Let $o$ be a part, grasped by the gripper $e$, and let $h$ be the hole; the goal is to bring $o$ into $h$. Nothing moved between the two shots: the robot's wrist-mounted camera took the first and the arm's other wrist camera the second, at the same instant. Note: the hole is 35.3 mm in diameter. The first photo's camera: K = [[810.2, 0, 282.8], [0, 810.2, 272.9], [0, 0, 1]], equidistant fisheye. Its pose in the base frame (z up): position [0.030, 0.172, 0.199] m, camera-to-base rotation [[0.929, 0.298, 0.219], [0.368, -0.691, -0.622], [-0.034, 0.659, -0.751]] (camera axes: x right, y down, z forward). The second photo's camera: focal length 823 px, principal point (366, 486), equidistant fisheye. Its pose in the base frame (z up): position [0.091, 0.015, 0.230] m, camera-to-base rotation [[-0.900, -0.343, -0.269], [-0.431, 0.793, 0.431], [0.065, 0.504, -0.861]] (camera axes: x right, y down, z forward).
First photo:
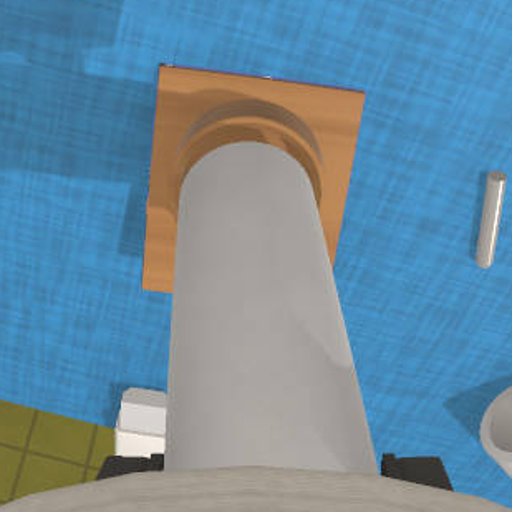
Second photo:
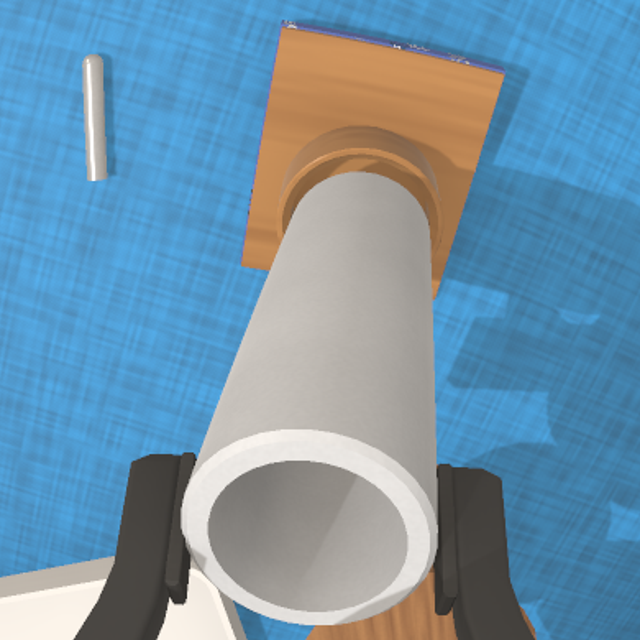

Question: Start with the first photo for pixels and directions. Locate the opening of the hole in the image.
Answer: (247, 193)
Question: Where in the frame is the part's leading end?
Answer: (246, 203)
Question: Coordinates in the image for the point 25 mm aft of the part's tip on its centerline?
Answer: (250, 254)
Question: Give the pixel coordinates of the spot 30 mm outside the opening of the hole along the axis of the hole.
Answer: (241, 242)
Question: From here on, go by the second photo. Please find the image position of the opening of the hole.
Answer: (360, 226)
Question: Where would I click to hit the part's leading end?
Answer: (359, 239)
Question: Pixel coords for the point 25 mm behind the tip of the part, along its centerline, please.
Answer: (352, 279)
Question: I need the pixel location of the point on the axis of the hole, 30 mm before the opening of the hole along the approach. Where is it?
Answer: (361, 285)
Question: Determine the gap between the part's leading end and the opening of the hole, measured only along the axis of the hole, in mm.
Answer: 7.0
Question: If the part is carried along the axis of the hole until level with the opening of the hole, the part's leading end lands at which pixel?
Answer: (359, 226)
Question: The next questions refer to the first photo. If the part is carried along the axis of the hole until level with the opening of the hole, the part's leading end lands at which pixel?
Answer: (247, 193)
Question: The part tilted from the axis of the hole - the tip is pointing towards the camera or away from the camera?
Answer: Towards
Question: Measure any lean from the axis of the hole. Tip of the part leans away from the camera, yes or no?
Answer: No
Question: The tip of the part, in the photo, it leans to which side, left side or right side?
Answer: left
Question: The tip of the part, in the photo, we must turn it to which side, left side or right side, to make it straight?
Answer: right
